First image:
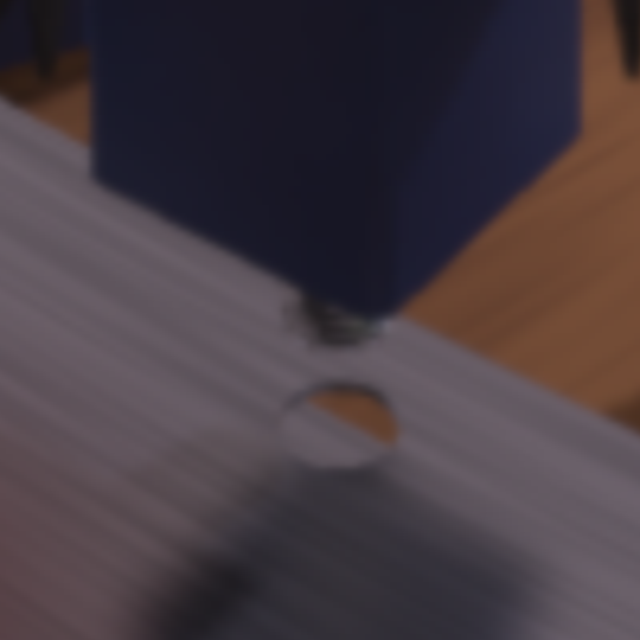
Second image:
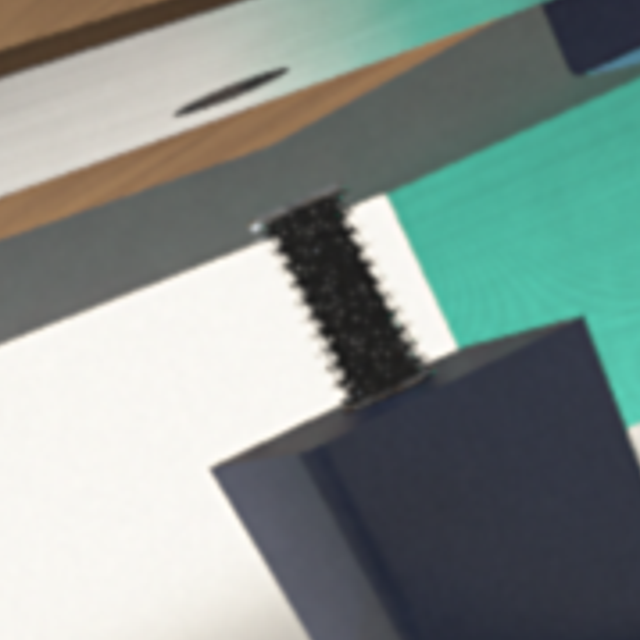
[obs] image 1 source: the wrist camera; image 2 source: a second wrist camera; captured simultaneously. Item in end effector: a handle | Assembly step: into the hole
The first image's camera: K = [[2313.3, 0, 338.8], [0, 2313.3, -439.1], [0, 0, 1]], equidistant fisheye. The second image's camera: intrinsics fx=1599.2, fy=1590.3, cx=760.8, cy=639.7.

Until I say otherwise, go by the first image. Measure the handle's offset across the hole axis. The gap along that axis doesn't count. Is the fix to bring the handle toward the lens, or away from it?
Toward the lens, 3.3 mm.
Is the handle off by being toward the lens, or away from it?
Away from the lens, 3.3 mm.
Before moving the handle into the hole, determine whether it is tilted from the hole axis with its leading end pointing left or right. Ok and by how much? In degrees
0°
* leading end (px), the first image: (338, 316)
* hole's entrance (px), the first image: (339, 423)
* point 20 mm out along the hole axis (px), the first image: (339, 259)
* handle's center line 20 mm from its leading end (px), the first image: (338, 140)
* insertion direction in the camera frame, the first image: [0.00, 0.90, 0.43]
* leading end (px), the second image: (297, 202)
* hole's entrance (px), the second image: (232, 92)
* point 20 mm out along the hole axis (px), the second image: (338, 308)
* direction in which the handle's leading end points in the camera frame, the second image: [-0.38, -0.87, -0.30]
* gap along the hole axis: 10.2 mm
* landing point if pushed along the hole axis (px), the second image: (243, 92)
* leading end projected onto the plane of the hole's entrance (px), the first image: (338, 397)
